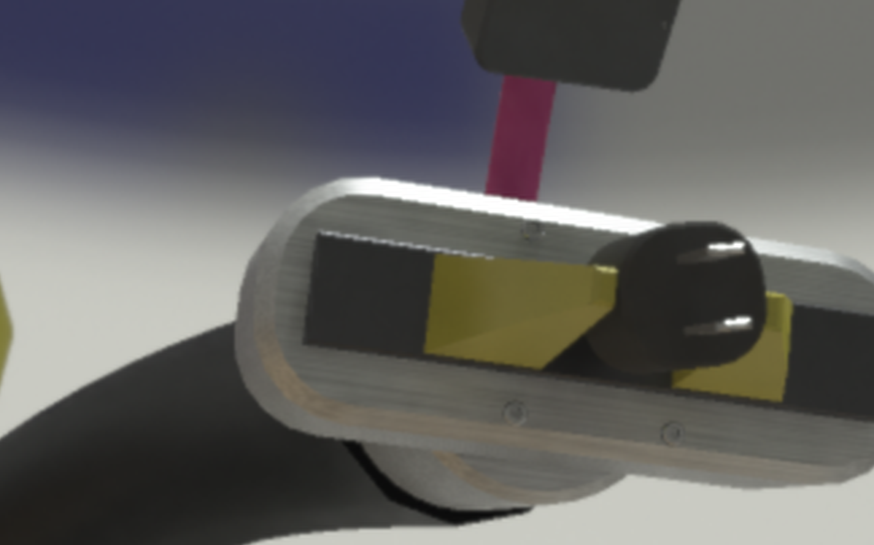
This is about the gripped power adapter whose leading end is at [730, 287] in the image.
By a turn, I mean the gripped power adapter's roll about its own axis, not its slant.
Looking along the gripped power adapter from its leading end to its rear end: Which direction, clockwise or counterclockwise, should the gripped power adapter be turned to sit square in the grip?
clockwise
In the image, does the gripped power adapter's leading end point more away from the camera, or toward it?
toward
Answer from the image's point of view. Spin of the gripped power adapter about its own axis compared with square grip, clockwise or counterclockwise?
counterclockwise
